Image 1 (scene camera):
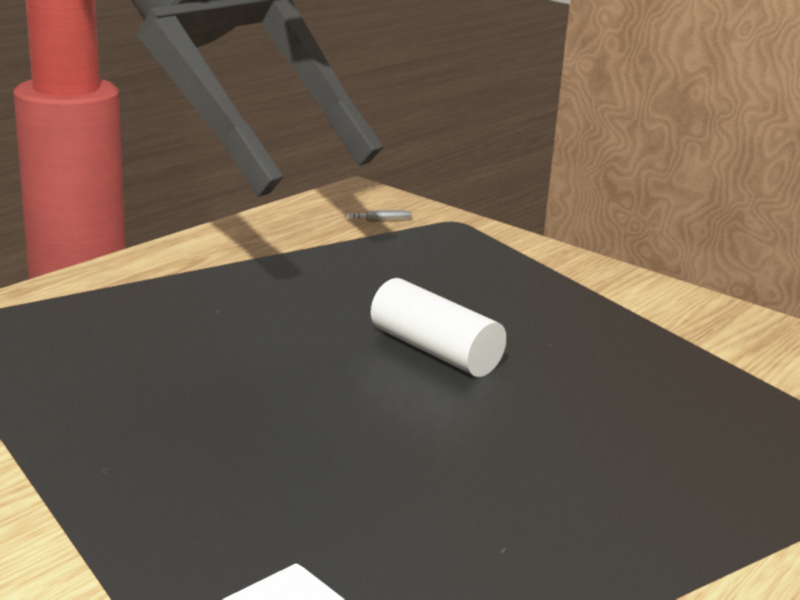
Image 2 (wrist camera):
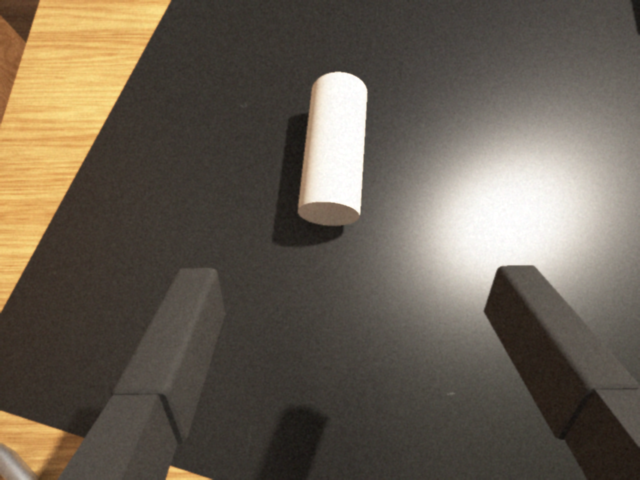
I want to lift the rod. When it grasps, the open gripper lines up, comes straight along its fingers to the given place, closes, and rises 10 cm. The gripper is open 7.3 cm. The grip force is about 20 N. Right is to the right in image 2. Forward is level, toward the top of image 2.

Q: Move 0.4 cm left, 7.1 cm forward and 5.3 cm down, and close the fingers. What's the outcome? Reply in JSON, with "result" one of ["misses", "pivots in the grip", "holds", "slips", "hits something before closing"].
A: {"result": "slips"}
